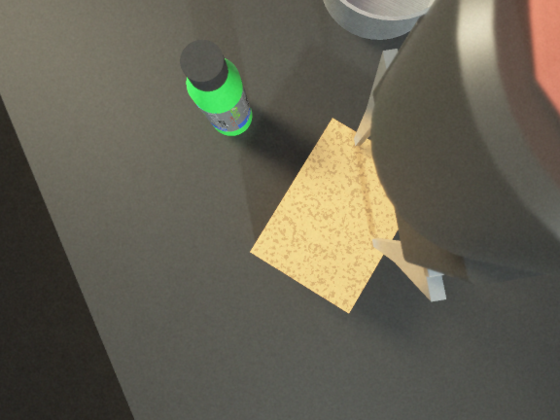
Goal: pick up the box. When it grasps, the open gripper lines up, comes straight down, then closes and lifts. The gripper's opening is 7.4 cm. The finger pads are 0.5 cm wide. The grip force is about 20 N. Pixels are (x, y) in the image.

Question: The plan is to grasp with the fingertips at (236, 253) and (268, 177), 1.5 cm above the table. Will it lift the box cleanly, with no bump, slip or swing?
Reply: No
